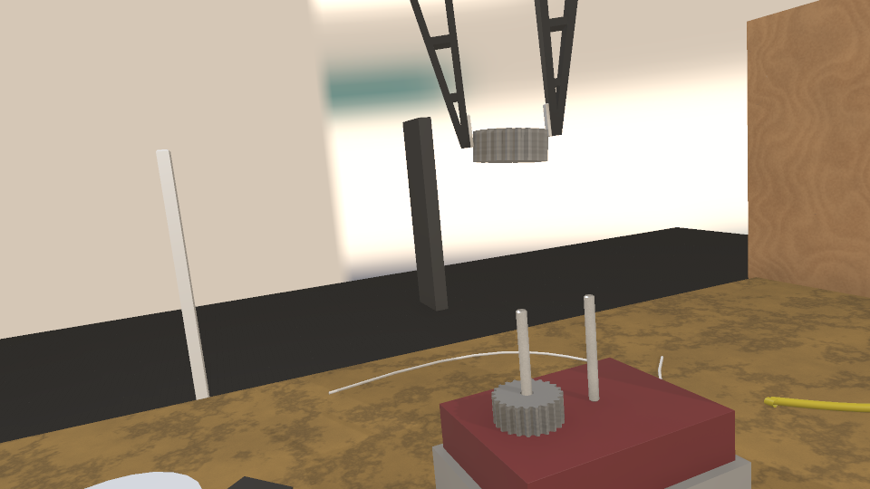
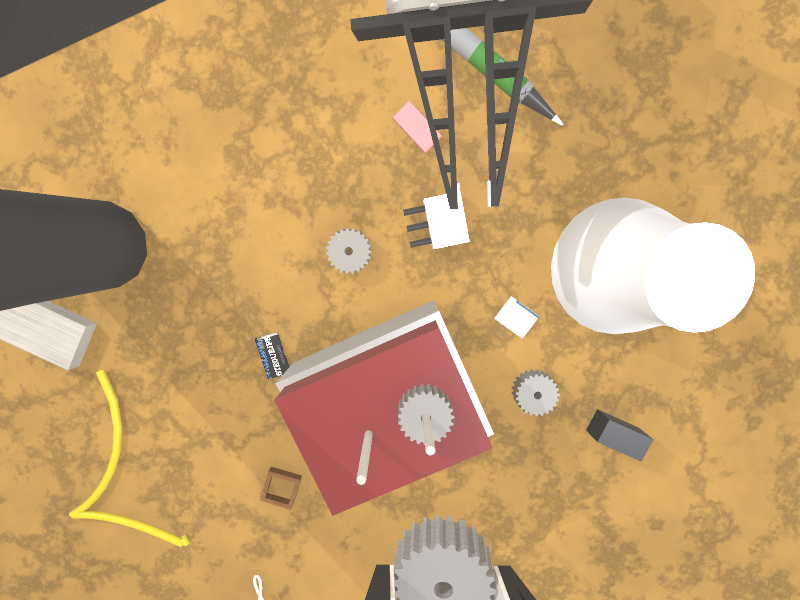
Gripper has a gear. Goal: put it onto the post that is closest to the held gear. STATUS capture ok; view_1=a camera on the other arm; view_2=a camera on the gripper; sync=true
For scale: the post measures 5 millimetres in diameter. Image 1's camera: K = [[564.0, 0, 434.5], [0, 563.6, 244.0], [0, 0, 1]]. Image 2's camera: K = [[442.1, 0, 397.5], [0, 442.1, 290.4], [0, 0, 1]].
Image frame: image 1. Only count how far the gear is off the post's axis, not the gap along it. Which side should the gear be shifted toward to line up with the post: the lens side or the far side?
the lens side
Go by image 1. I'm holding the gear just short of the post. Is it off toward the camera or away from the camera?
It's off away from the camera.
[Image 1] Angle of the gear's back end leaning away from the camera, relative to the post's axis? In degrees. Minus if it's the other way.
3.1
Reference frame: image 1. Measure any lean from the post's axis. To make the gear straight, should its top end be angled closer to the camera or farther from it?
It should be angled closer to the camera.
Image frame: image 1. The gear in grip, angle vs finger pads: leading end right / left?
Left
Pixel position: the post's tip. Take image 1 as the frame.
(521, 310)
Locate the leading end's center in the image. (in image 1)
(510, 161)
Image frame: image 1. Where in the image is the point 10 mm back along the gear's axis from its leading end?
(510, 139)
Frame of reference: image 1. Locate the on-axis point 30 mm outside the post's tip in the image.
(516, 245)
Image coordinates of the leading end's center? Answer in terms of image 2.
(442, 558)
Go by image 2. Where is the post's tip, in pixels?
(430, 451)
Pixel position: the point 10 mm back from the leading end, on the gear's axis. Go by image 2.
(443, 581)
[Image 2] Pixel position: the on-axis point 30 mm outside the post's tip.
(435, 484)
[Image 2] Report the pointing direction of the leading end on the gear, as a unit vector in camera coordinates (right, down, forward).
[0.09, -0.17, 0.98]
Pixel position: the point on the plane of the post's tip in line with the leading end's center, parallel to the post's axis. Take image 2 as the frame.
(430, 460)
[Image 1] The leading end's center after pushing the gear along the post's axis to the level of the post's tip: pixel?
(520, 307)
